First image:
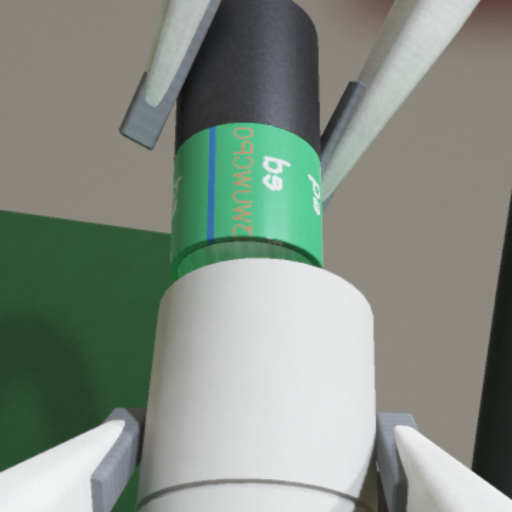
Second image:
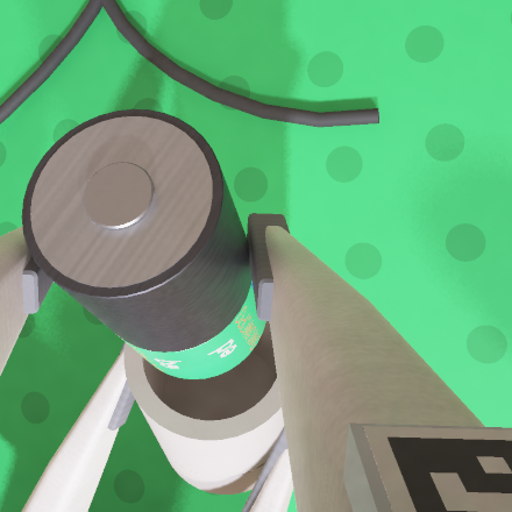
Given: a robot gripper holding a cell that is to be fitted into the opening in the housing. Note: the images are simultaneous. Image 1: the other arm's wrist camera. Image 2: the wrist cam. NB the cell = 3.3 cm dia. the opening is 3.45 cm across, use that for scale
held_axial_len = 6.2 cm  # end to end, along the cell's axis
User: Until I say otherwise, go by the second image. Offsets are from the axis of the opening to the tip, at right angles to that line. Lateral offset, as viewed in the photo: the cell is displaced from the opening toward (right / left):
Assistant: Left
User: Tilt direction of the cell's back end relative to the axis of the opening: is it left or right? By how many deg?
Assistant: Left, 7.8 deg
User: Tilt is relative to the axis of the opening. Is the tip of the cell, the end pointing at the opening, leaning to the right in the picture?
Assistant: Yes
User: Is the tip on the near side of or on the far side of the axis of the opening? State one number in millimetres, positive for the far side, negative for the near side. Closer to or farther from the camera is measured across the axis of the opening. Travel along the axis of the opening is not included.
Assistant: +5.5
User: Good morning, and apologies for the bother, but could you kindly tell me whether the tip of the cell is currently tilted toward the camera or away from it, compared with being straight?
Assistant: Away
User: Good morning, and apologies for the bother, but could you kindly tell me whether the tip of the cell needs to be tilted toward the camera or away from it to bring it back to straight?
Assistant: Toward
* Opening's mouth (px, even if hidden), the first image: (266, 323)
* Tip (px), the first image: (247, 275)
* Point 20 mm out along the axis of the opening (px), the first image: (270, 244)
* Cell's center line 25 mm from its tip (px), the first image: (247, 174)
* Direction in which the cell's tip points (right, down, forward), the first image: [0.01, 0.96, -0.27]
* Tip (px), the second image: (197, 308)
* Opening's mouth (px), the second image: (211, 350)
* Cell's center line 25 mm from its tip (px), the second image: (172, 273)
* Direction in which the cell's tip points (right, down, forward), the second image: [0.17, 0.40, 0.90]
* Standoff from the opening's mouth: 14.0 mm
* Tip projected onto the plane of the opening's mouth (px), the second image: (202, 331)
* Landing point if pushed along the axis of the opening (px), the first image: (243, 330)
